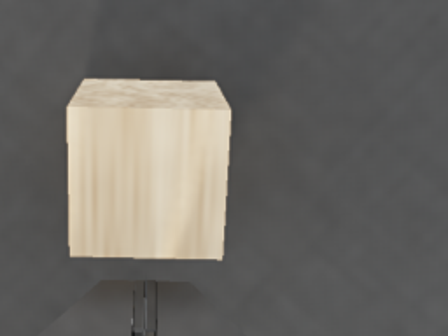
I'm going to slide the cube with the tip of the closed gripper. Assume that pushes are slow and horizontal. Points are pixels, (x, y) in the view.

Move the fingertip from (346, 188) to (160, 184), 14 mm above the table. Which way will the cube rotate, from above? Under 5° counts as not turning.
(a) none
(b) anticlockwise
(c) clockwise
c
